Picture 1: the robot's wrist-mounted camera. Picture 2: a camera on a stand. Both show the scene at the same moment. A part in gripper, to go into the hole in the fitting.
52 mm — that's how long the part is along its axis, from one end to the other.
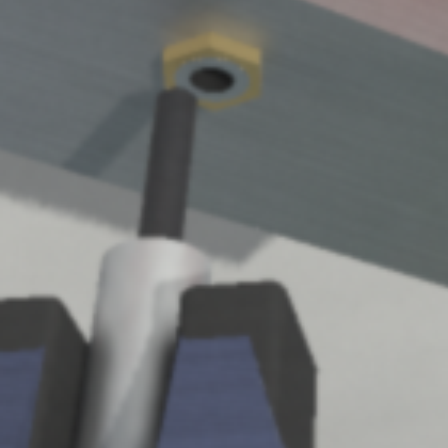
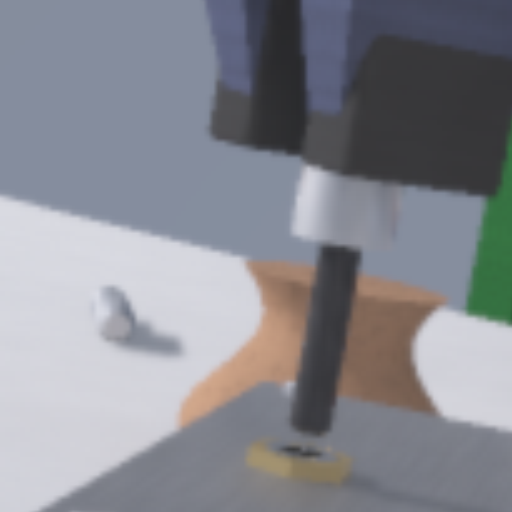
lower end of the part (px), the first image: [177, 95]
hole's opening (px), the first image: [212, 79]
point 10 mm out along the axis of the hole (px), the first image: [203, 169]
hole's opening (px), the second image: [301, 452]
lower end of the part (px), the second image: [308, 432]
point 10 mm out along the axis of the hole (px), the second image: [320, 348]
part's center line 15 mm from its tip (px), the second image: [336, 273]
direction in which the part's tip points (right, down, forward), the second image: [-0.18, 0.97, 0.14]
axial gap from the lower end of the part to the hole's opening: 3 mm
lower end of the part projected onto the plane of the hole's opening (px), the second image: [303, 458]
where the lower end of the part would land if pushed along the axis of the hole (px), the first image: [180, 73]
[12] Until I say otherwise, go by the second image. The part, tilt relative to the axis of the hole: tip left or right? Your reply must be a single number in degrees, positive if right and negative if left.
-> 0
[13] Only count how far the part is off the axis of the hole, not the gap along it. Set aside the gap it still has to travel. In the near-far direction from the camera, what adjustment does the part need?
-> Move it farther from the camera.
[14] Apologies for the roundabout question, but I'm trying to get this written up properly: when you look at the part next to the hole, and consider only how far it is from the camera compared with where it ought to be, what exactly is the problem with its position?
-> It's too close to the camera
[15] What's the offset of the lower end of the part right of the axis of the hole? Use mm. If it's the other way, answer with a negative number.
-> 0
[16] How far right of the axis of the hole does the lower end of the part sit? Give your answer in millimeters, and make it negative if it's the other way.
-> 0
